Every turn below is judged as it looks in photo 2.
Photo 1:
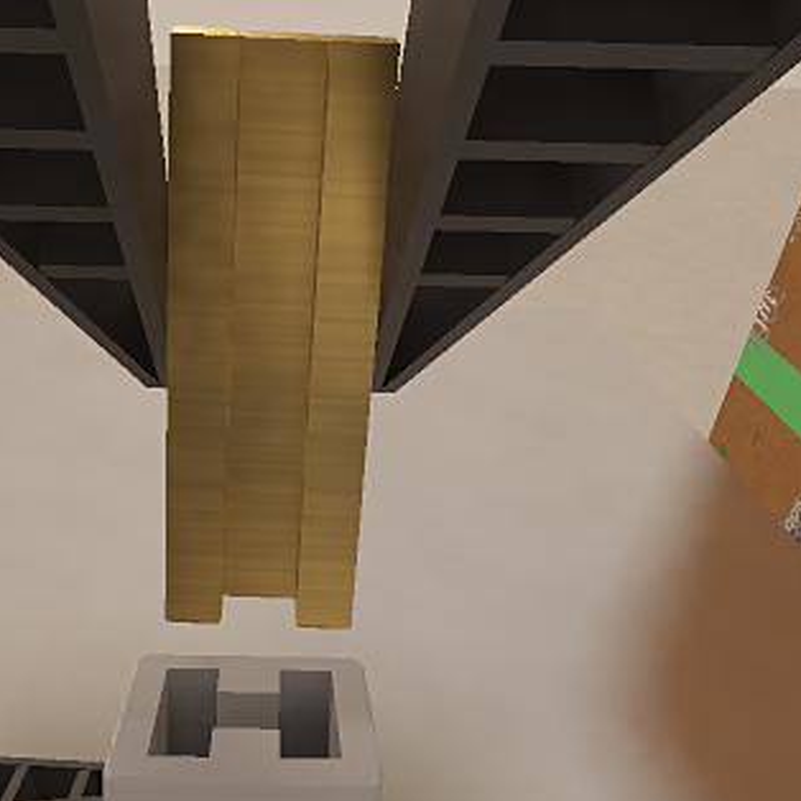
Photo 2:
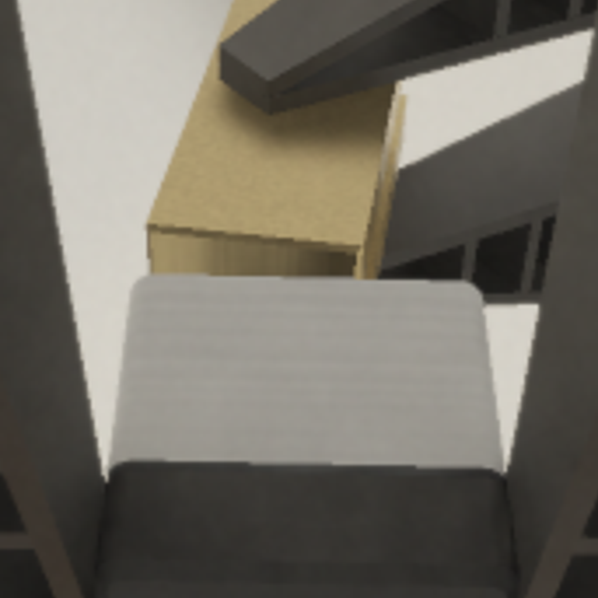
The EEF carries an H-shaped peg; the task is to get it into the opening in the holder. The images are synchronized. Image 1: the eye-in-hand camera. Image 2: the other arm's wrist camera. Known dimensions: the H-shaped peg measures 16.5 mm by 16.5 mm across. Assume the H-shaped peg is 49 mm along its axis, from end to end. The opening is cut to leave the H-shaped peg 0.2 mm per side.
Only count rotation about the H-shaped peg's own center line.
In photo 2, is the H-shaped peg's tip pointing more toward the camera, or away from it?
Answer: toward
